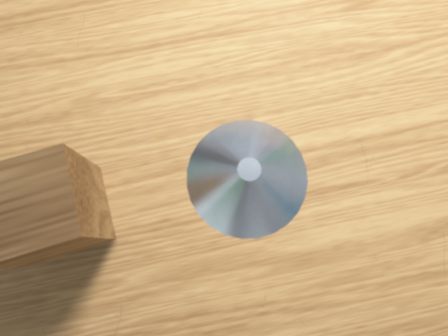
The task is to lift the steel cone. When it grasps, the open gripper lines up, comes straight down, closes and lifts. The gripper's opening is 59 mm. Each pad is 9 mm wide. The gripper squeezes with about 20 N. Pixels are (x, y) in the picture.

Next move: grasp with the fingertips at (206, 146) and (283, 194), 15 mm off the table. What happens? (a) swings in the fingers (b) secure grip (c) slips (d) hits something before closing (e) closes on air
c
